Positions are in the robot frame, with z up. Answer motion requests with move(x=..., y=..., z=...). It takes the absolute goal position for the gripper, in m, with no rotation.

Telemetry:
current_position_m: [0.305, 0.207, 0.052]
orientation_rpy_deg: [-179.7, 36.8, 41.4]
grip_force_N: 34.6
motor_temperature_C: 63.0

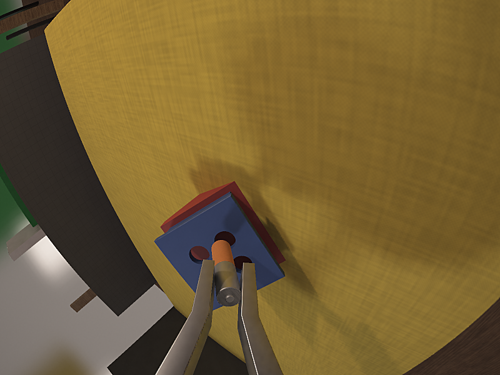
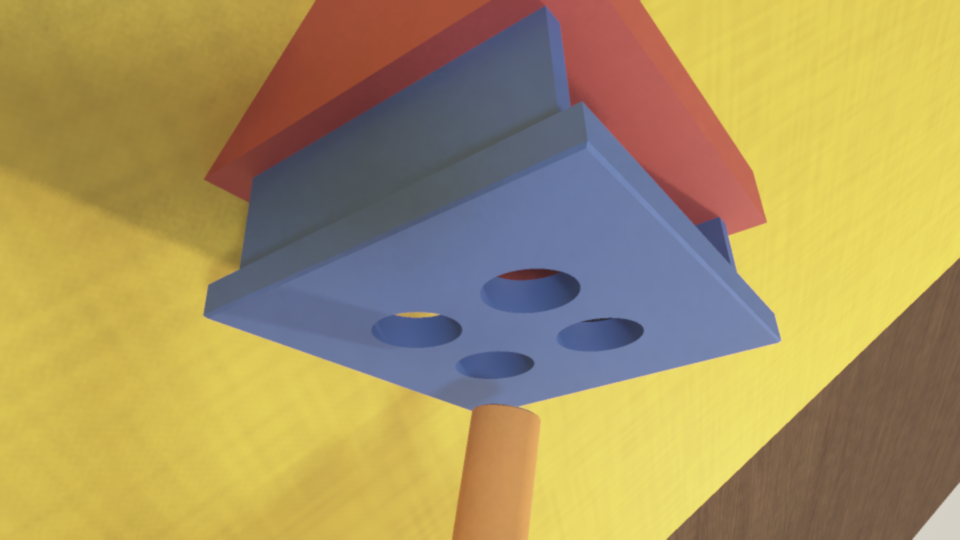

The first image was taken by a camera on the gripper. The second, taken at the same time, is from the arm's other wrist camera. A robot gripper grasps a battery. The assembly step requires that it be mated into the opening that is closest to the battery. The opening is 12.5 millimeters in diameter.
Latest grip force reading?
34.6 N
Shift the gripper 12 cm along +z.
move(x=0.305, y=0.207, z=0.172)
